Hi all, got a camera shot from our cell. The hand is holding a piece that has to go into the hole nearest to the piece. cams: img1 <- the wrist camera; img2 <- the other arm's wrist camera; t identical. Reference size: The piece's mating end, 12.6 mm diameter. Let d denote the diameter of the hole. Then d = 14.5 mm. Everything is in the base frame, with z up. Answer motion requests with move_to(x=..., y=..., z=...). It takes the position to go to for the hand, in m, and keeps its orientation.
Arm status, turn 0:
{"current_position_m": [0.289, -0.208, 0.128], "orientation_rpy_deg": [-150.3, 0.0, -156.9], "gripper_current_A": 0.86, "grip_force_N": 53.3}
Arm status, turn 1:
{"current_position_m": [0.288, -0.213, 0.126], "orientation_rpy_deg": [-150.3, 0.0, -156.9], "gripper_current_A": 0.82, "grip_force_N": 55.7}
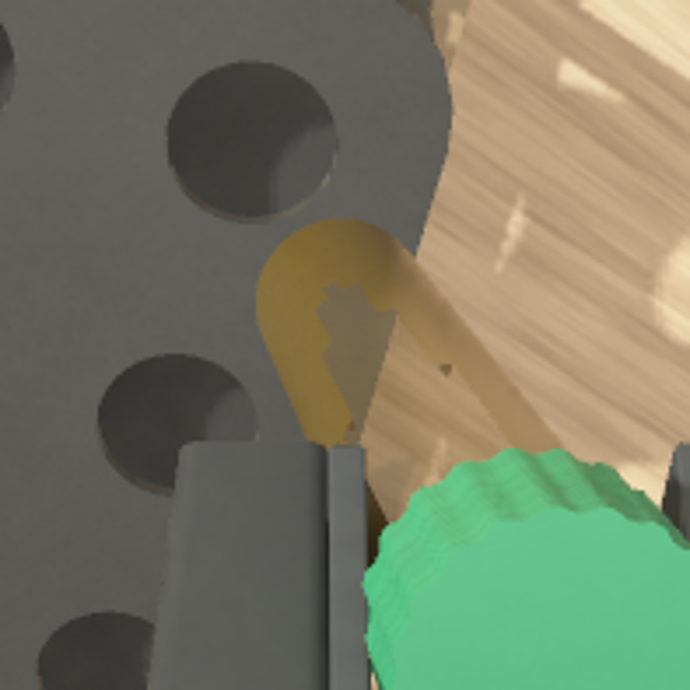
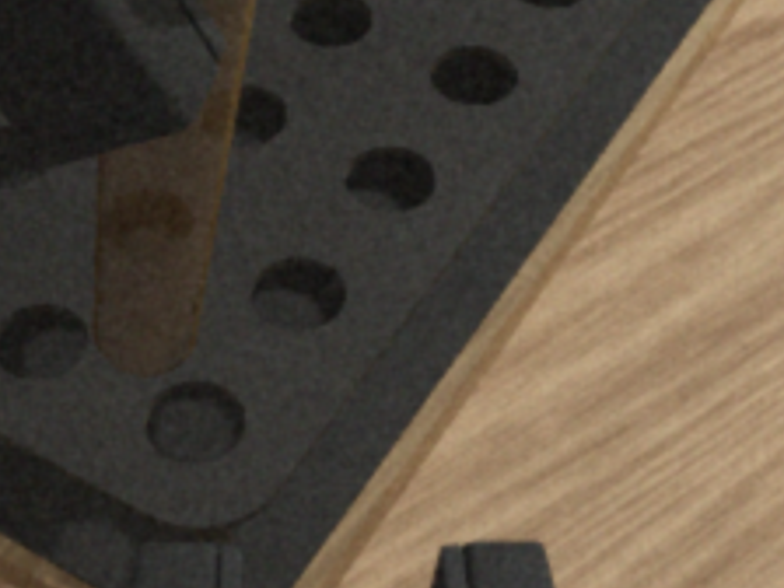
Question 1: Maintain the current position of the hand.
move_to(x=0.288, y=-0.213, z=0.126)
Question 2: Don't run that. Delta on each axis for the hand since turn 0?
[-0.001, -0.005, -0.002]
